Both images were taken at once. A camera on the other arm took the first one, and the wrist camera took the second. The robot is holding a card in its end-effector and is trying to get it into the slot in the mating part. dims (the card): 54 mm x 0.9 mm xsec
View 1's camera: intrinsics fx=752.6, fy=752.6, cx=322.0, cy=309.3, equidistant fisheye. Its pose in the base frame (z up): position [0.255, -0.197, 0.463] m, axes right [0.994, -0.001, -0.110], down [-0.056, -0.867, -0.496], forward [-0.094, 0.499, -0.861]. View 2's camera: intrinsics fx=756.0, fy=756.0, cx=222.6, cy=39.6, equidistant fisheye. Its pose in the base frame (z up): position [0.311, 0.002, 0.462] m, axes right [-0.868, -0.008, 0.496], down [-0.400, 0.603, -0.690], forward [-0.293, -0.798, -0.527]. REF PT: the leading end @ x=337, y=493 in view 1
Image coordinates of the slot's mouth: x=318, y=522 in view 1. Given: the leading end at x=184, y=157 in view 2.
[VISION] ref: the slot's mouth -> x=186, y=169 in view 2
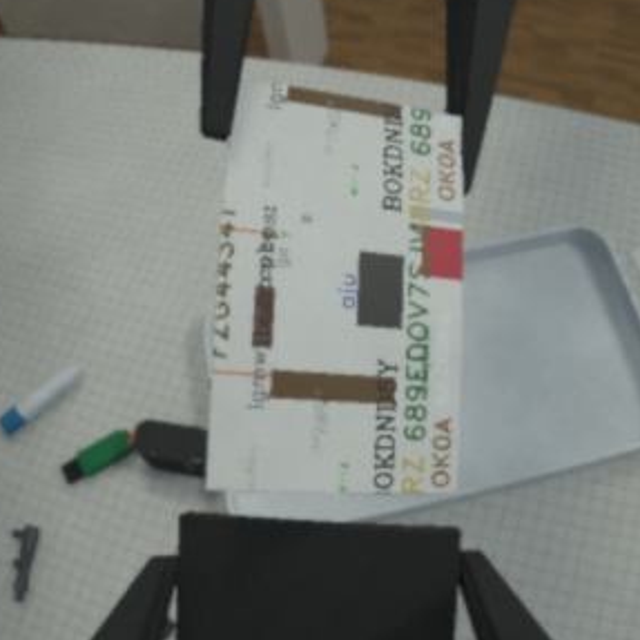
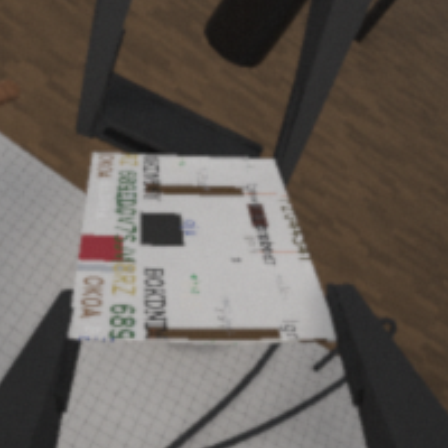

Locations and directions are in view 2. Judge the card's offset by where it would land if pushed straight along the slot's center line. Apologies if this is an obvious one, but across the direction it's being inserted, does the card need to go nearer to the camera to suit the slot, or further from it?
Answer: further
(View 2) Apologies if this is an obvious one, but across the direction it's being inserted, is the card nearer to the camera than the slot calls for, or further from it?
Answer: nearer
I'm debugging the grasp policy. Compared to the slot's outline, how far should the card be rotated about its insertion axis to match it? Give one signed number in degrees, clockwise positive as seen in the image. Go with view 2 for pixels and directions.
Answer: 25°
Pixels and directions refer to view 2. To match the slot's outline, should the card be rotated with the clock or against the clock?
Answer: with
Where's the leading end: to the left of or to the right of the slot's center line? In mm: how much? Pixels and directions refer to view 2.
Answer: 0.2 mm left
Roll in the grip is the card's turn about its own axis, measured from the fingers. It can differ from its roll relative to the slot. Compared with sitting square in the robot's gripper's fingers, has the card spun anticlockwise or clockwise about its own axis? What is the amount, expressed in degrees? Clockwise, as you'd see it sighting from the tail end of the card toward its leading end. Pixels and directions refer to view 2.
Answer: 5 degrees clockwise
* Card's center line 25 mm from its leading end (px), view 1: x=342, y=371
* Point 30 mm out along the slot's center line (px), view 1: x=324, y=382
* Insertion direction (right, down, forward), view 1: [-0.04, 0.99, -0.15]
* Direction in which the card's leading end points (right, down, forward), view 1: [-0.04, 0.99, -0.15]
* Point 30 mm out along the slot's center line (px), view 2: x=191, y=217
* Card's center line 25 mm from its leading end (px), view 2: x=188, y=197
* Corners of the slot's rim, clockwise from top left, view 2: x=106, y=126, x=266, y=201, x=260, y=209, x=101, y=135
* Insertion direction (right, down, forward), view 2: [-0.10, -0.29, 0.95]
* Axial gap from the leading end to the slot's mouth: 7.1 mm
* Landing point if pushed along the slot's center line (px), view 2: x=182, y=147
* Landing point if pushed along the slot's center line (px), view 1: x=336, y=527
